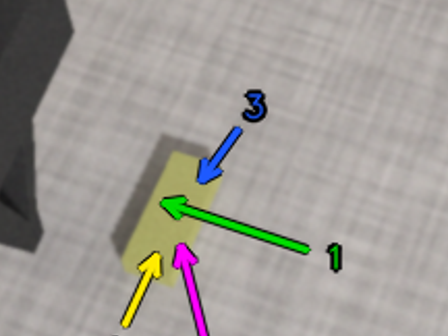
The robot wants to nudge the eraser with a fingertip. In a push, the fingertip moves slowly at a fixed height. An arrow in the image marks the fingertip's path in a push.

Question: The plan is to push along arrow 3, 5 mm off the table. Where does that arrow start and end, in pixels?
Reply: From (237, 130) to (201, 179)

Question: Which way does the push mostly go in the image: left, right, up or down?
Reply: down

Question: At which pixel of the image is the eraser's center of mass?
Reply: (173, 218)

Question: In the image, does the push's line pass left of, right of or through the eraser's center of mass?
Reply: Through it

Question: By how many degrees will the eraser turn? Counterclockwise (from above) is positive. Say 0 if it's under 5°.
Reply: 0
